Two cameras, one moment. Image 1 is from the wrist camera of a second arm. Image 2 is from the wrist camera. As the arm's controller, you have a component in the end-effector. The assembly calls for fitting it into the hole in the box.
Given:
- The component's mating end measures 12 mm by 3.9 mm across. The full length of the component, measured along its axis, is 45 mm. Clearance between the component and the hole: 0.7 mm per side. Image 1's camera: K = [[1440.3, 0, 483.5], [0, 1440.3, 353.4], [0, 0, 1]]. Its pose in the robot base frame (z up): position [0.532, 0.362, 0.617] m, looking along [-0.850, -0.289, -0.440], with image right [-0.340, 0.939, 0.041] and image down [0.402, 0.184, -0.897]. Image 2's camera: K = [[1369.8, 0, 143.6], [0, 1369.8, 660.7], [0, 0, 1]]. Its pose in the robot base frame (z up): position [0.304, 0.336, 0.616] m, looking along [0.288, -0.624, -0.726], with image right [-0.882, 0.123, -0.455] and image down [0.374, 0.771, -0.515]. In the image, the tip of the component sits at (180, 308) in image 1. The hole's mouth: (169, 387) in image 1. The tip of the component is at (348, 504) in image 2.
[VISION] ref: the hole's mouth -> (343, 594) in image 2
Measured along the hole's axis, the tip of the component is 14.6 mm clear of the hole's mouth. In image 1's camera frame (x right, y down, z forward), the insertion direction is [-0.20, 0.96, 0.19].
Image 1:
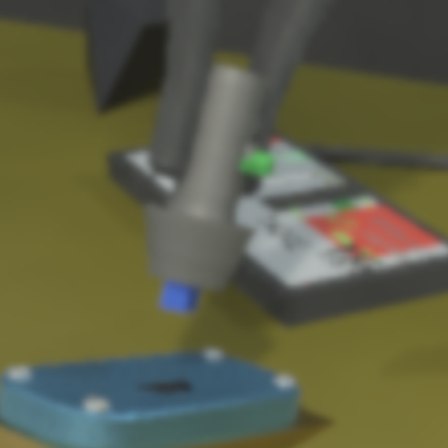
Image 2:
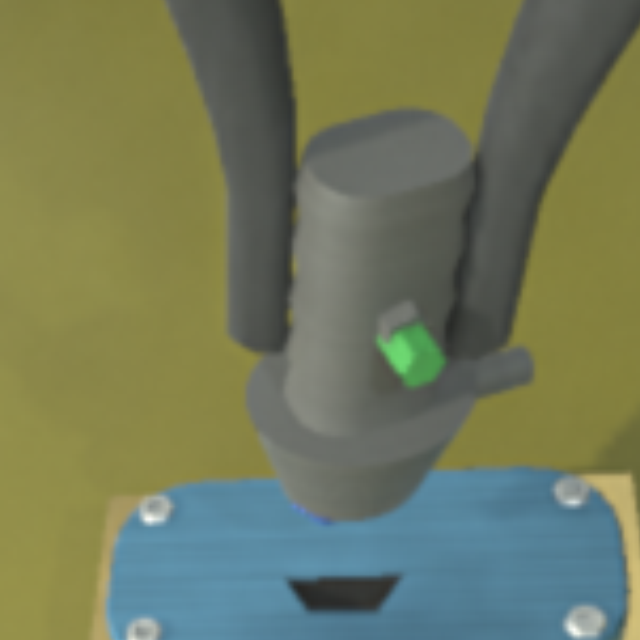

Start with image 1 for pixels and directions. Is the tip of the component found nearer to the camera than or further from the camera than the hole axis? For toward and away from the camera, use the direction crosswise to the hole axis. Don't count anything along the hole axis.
Further
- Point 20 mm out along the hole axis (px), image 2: (333, 485)
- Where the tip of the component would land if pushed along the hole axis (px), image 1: (167, 384)

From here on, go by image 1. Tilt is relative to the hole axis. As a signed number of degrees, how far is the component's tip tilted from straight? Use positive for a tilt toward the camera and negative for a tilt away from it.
+6.4°

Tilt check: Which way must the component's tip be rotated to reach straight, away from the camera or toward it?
The tip must be rotated 6.4° away from the camera.

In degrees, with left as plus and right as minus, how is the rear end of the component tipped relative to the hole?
-3.3°
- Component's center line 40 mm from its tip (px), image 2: (382, 200)
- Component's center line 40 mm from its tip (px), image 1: (228, 97)

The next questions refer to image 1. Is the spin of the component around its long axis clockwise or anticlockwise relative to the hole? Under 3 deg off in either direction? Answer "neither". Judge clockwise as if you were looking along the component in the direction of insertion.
Anticlockwise

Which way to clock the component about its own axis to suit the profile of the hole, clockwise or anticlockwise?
Clockwise
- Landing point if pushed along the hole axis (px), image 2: (354, 582)
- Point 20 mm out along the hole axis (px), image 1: (186, 283)
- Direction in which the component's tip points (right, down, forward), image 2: [0.05, 0.57, 0.82]
